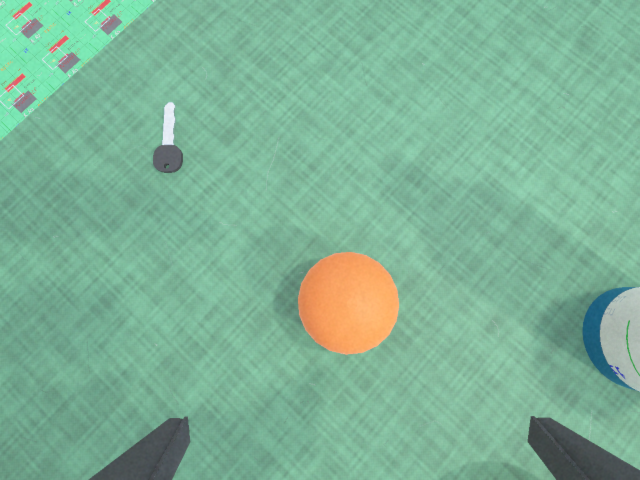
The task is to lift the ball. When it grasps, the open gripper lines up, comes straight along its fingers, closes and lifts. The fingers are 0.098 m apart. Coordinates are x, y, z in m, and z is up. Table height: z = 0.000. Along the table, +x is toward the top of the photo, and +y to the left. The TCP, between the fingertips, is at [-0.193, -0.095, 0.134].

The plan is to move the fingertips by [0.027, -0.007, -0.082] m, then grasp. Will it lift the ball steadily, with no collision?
No.

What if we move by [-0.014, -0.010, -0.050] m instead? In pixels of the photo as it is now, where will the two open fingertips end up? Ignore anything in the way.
[257, 417] and [486, 417]

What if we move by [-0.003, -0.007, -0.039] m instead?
[243, 399] and [488, 398]
